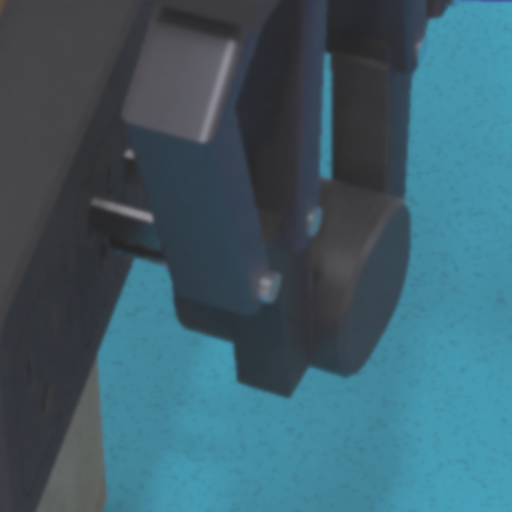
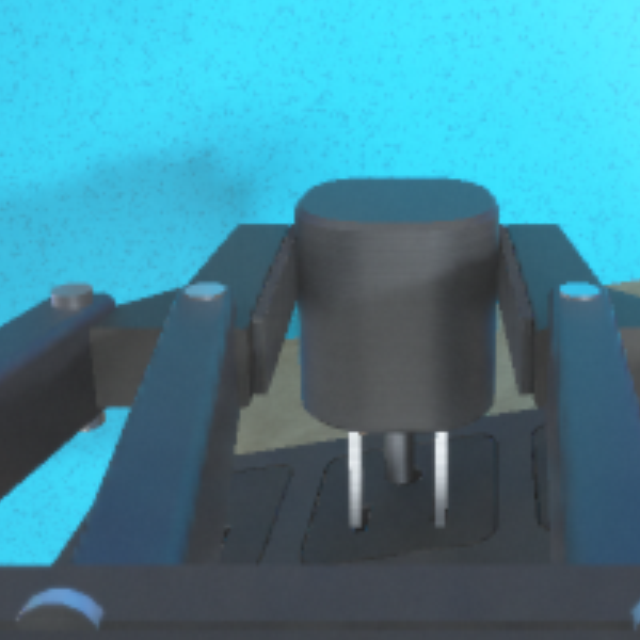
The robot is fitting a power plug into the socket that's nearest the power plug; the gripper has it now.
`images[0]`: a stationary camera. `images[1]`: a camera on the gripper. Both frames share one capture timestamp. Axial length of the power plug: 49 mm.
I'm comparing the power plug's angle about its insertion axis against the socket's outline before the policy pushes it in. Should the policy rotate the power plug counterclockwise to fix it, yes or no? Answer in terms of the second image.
No.

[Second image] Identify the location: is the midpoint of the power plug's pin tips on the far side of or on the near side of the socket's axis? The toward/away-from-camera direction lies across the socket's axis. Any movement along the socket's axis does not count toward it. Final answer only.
Near side

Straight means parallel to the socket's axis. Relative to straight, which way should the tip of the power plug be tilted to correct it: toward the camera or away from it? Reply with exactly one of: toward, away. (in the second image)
toward

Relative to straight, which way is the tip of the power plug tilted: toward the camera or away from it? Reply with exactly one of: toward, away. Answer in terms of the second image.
away

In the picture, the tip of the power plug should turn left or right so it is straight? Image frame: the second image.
right
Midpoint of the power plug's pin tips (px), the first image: [111, 212]
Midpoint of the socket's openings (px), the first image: [102, 228]
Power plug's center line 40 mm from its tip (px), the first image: [326, 274]
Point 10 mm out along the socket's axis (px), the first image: [158, 236]
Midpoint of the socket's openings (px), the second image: [403, 494]
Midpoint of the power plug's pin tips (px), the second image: [399, 498]
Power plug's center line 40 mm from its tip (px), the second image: [397, 258]
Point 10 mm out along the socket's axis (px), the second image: [390, 440]
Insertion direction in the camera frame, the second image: [0.21, 0.94, 0.27]
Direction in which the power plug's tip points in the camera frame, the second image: [0.00, 0.96, 0.29]
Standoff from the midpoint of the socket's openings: 1.6 mm
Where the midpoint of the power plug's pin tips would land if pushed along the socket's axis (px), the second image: [401, 507]
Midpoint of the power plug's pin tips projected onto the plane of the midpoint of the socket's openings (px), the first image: [101, 211]

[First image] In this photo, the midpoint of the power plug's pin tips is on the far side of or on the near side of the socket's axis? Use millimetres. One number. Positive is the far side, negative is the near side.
-2.4

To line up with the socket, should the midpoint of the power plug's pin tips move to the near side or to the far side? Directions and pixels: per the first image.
Far side
